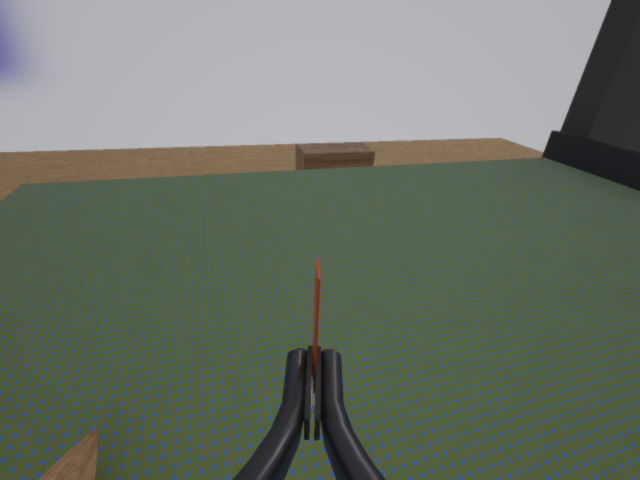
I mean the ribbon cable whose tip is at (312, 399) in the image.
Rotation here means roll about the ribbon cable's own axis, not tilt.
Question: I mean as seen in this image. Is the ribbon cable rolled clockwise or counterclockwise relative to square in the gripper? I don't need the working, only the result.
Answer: counterclockwise
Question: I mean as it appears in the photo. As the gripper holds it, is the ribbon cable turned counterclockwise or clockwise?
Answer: counterclockwise
